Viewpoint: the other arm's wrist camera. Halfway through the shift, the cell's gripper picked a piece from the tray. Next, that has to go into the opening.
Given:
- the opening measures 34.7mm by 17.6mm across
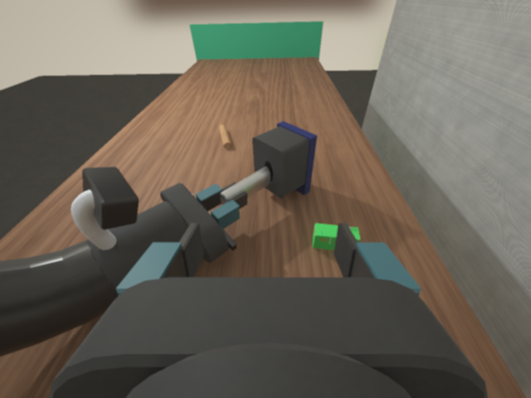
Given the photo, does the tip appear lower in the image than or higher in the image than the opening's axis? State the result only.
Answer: Lower

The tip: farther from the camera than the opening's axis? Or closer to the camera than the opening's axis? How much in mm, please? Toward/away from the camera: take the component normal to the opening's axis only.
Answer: Can't tell exactly from this view: probably between 2 mm closer and 9 mm farther. A closer look or another angle would help.
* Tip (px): [266, 176]
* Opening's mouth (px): [268, 172]
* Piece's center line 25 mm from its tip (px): [253, 184]
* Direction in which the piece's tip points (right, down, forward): [0.73, -0.51, 0.46]
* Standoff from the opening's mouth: 5 mm
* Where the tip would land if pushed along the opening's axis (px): [269, 174]
